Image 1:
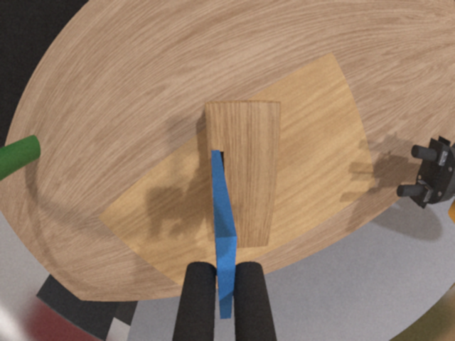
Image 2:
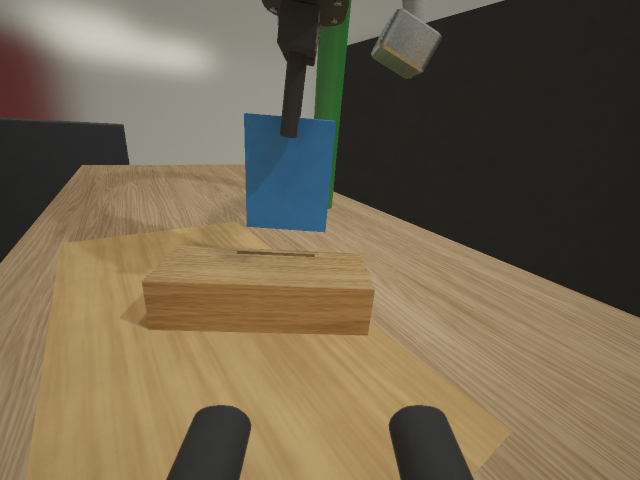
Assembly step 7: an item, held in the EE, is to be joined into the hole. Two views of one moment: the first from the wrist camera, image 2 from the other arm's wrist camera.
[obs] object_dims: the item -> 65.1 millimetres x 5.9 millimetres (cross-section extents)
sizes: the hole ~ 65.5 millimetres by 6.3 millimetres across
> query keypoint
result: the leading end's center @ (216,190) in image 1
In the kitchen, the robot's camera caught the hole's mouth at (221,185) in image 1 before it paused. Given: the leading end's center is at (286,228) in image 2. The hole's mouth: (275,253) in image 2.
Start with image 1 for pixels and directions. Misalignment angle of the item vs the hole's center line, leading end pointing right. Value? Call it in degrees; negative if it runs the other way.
-4.5

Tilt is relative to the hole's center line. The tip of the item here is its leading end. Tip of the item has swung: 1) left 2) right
1

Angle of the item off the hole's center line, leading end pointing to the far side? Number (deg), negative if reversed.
0.8

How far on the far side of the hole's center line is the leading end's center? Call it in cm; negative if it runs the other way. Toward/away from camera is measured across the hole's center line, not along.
-0.77

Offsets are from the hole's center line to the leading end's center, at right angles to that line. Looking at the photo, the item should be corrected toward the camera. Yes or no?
No

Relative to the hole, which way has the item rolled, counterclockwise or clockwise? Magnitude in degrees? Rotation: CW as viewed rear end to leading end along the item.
2.2° clockwise
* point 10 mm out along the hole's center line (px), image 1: (221,191)
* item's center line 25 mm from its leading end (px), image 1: (217,208)
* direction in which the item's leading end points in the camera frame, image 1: [-0.08, -0.40, 0.91]
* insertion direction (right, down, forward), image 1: [0.00, -0.41, 0.91]
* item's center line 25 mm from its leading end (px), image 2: (287,199)
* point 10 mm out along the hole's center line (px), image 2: (276,242)
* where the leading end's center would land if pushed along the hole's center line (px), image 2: (285,252)
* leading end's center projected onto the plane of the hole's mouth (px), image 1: (217,178)
